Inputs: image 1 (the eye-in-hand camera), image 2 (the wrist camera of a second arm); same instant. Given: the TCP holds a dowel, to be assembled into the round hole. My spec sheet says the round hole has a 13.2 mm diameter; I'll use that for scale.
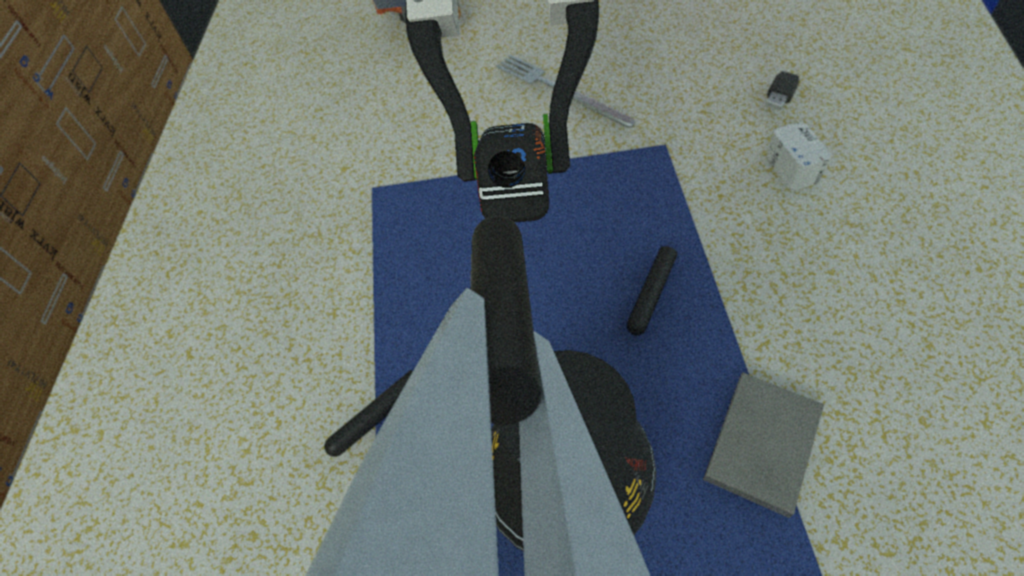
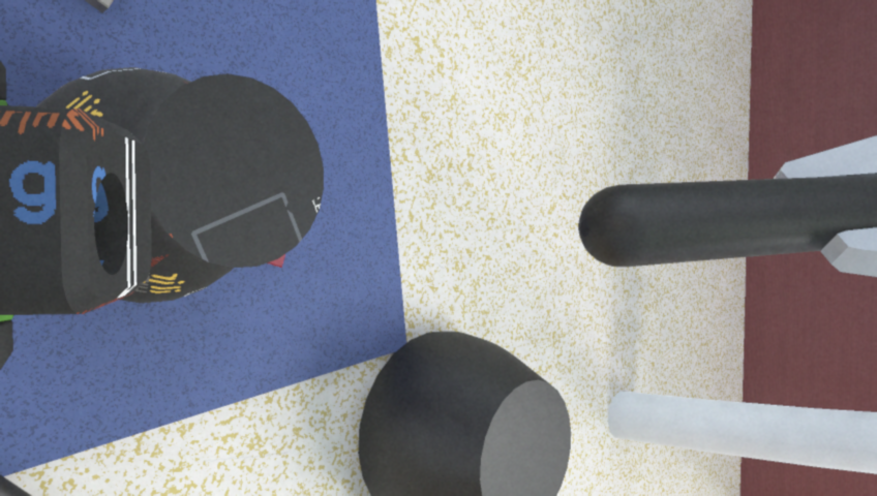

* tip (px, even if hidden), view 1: (496, 230)

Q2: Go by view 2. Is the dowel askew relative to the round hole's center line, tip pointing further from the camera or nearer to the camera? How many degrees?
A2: nearer, 7°
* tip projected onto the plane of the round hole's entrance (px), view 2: (113, 222)
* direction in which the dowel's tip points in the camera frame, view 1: [-0.04, -0.50, 0.87]
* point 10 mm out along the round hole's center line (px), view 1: (505, 176)
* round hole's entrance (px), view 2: (112, 224)

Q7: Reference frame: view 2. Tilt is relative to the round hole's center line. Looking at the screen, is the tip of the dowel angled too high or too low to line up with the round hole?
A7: Too low

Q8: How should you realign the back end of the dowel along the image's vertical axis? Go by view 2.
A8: Tilt it down
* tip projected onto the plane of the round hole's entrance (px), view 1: (507, 170)
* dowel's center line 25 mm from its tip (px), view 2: (721, 219)
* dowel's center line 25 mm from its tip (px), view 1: (498, 277)
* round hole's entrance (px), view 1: (506, 169)

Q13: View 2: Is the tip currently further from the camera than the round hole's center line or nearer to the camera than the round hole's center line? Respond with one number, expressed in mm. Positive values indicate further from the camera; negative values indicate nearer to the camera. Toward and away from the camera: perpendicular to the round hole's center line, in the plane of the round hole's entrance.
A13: +0.2
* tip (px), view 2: (584, 228)

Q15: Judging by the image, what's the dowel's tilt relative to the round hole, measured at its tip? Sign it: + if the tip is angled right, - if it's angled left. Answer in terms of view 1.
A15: -4°

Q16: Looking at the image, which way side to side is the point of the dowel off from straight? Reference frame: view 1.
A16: Left
